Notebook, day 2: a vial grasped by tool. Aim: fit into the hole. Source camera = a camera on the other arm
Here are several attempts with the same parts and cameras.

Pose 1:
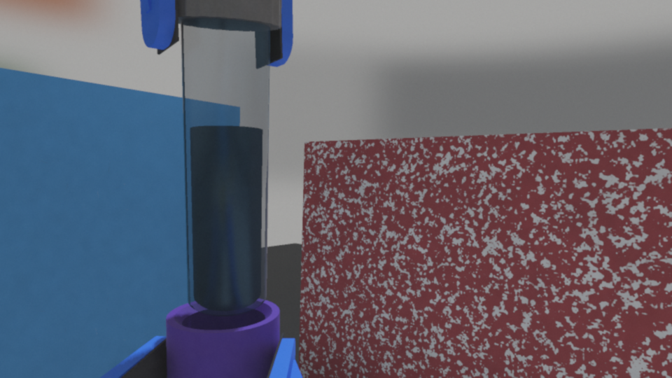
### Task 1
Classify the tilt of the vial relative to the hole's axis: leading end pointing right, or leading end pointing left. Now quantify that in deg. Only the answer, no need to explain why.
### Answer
0°
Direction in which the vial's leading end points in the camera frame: [-0.04, 0.98, 0.21]
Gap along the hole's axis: 0.29 cm

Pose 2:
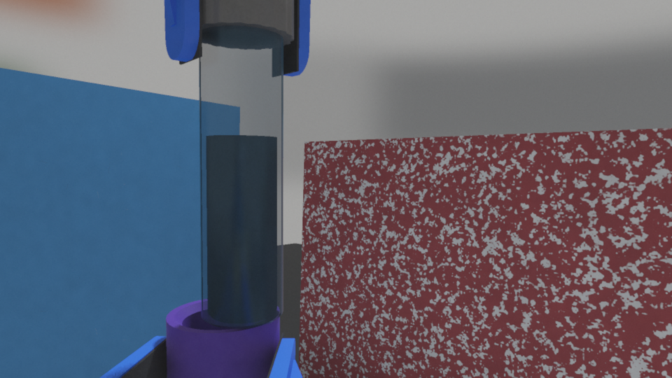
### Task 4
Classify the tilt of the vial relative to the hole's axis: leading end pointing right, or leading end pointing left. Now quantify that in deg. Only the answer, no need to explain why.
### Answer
0°
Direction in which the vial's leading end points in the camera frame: [-0.01, 1.00, 0.06]
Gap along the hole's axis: 0.02 cm

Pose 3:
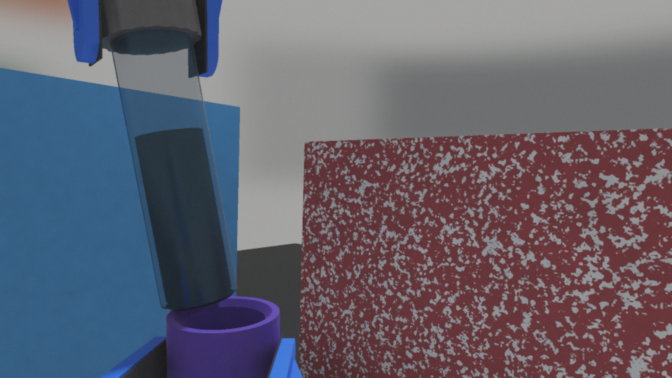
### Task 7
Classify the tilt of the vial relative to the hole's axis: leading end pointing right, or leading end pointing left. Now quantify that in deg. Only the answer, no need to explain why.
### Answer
Right, 9°
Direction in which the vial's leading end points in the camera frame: [0.16, 0.98, 0.06]
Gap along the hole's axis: 0.21 cm

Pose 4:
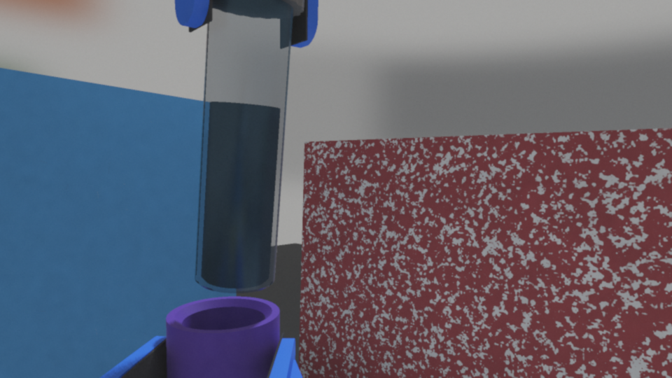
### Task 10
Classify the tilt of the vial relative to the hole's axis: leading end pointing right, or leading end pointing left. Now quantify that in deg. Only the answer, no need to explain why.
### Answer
Left, 4°
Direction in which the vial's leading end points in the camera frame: [-0.08, 0.99, 0.11]
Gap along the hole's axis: 0.90 cm

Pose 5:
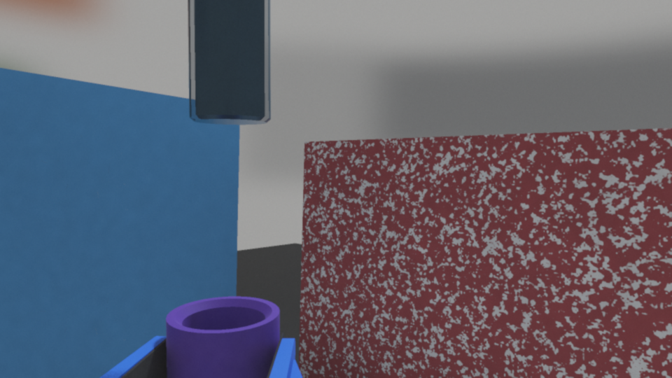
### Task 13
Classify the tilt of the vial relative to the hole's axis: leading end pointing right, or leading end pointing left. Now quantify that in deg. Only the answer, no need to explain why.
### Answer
0°
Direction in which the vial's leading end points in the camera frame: [-0.01, 1.00, 0.06]
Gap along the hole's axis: 5.43 cm

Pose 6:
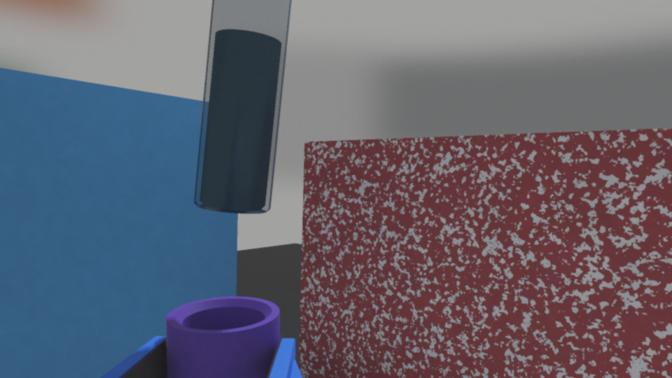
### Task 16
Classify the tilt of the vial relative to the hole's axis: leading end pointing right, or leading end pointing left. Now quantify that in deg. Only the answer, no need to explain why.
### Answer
Left, 6°
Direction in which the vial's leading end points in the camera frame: [-0.11, 0.99, 0.06]
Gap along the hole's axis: 2.92 cm

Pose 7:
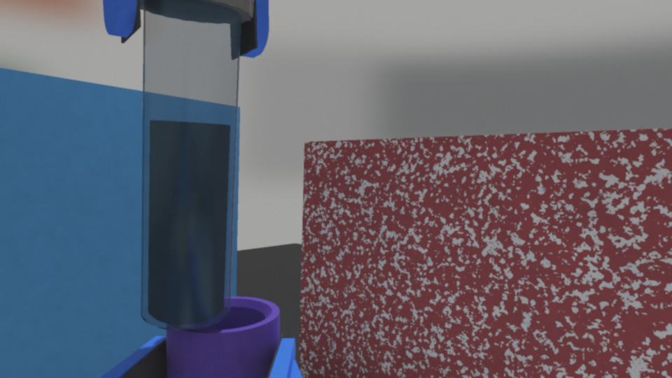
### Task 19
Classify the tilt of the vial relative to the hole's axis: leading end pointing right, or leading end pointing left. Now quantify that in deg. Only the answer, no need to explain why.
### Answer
Left, 2°
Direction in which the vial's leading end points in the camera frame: [-0.07, 0.99, 0.14]
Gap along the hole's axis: 0.33 cm

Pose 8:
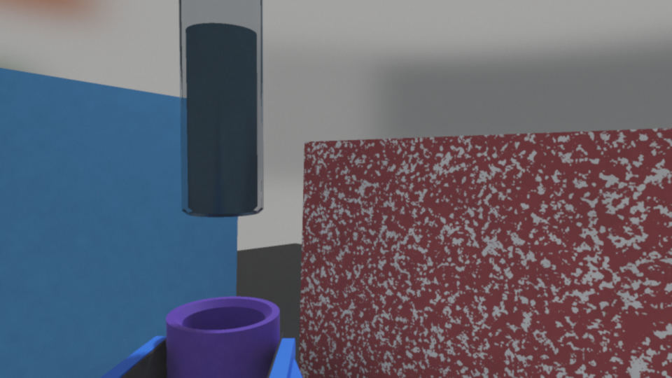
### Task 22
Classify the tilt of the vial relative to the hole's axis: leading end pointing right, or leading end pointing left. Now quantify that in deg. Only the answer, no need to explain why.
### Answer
0°
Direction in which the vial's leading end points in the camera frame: [-0.01, 1.00, 0.06]
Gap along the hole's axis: 2.88 cm
